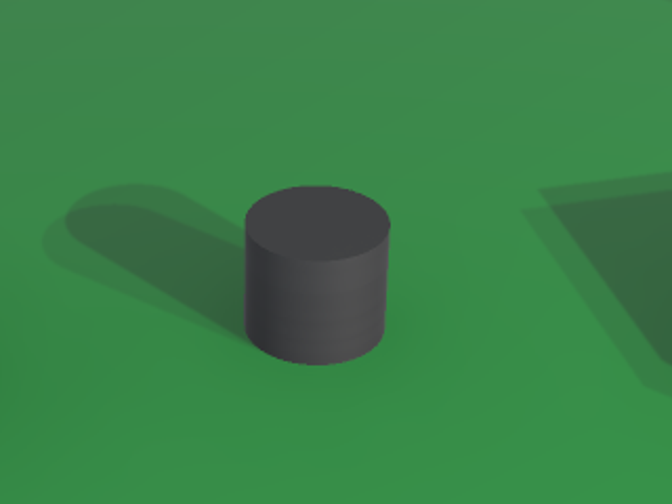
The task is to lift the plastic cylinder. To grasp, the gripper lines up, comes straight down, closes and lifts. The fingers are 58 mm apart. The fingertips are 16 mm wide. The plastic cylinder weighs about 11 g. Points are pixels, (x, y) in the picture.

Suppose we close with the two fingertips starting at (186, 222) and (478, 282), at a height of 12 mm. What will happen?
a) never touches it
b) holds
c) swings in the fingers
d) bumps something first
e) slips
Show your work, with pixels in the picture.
Way in: clear.
The fingers overlap it by 10 mm from their tips.
Width at the pads: 26 mm
Once gripped, the pads press on it head-on.
Weight: about 11 g
Center of mass: (315, 274), 7 mm horizontally from the middle of where it's gripped
The pads can hold that.
Answer: b
